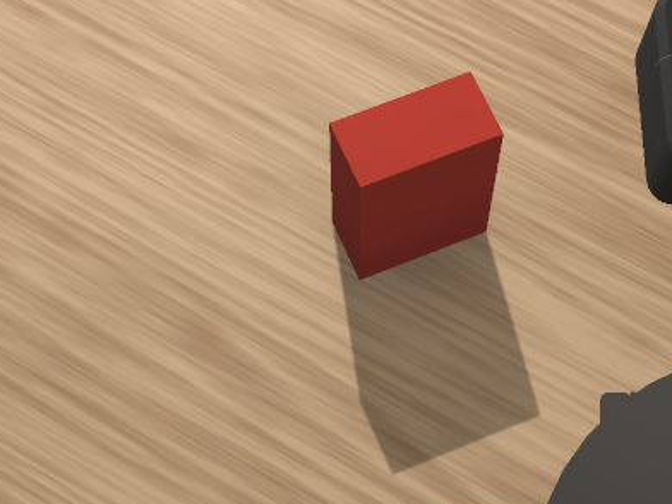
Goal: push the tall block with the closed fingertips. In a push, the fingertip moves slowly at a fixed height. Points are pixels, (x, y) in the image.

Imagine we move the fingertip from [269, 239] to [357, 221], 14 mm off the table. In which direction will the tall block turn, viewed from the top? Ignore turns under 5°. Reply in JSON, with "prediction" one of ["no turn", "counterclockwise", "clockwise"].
{"prediction": "no turn"}
